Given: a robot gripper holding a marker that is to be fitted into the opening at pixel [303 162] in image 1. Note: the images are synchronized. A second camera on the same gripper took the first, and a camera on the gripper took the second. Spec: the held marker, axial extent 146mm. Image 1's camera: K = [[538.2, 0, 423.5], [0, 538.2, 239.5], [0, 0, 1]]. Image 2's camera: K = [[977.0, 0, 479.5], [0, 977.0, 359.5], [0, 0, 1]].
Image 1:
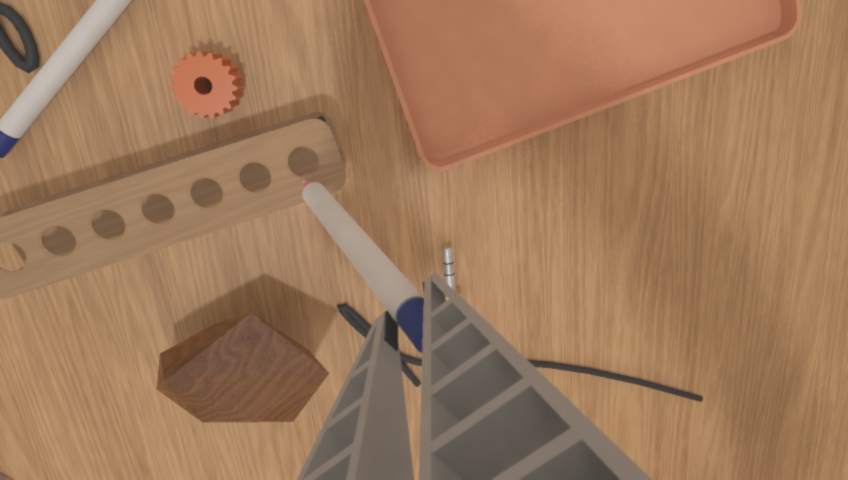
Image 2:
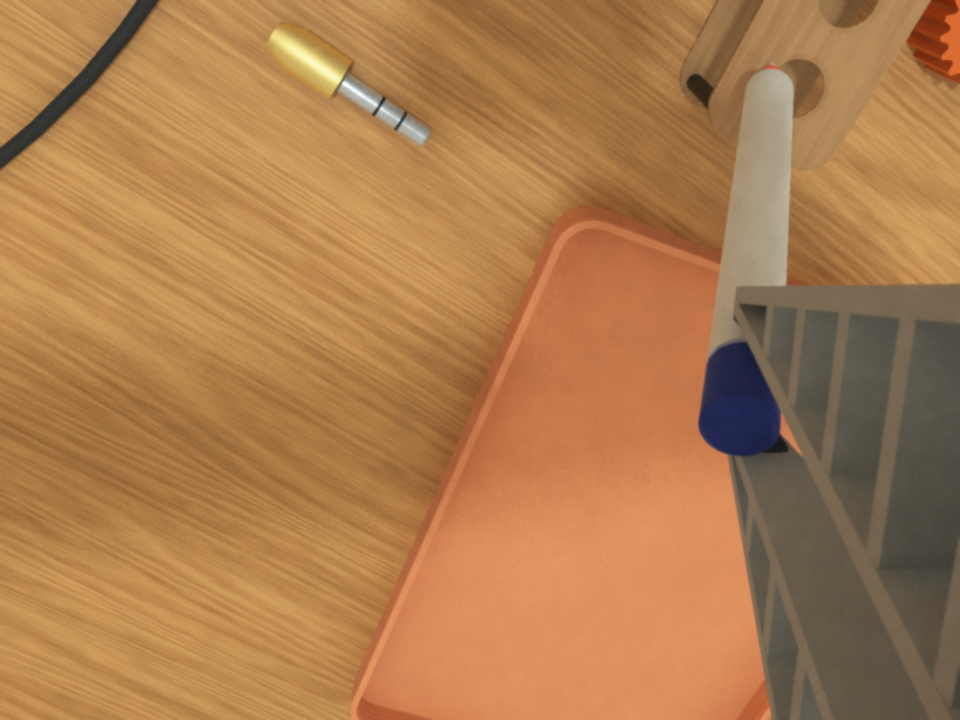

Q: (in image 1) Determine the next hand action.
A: Tilt the marker's tail end 17.1 deg left and 6.3 deg toward the top of the picture, pivoting on its leading end. Move the marker 9.6 mm toward the top of the picture. Then push it straight in.
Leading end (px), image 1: [304, 181]
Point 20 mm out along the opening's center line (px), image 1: [300, 170]
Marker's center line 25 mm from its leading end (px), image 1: [317, 197]
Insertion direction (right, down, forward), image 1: [-0.14, -0.31, 0.94]
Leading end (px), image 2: [771, 64]
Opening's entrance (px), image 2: [795, 89]
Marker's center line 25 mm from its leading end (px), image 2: [768, 101]
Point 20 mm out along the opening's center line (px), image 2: [820, 108]
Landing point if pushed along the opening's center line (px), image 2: [771, 64]
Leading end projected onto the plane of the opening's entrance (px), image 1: [304, 181]

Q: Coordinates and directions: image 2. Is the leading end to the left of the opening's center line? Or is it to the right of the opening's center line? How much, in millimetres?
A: Left, 7.2 mm

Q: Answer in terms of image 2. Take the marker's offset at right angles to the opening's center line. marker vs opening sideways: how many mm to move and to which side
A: 7.2 mm, right
